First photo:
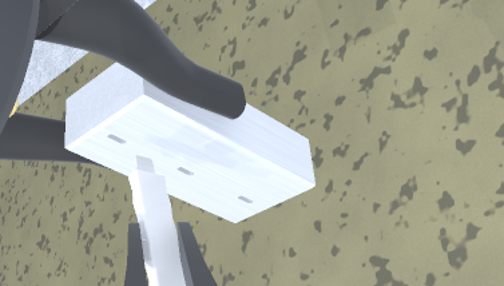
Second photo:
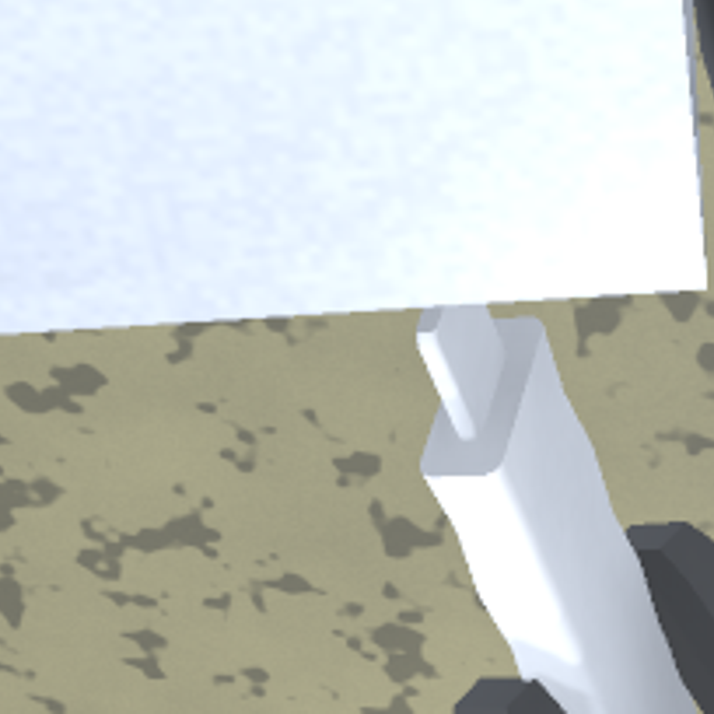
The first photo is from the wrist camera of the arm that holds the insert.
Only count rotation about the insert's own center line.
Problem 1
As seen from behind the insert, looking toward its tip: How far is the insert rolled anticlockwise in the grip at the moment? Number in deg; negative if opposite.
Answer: -27.5

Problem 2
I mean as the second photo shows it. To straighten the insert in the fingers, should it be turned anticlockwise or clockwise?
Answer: clockwise

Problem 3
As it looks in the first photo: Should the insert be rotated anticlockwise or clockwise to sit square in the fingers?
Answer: anticlockwise

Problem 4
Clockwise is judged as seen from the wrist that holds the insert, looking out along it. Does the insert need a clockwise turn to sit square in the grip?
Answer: no
